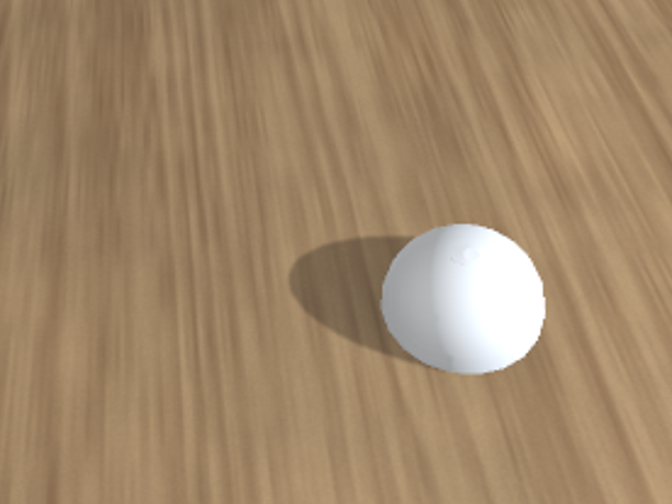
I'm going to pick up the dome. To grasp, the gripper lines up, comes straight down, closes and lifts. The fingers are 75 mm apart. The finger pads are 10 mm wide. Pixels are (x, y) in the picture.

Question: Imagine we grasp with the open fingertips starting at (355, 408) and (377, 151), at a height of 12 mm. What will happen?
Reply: The fingers miss it, and close on air.
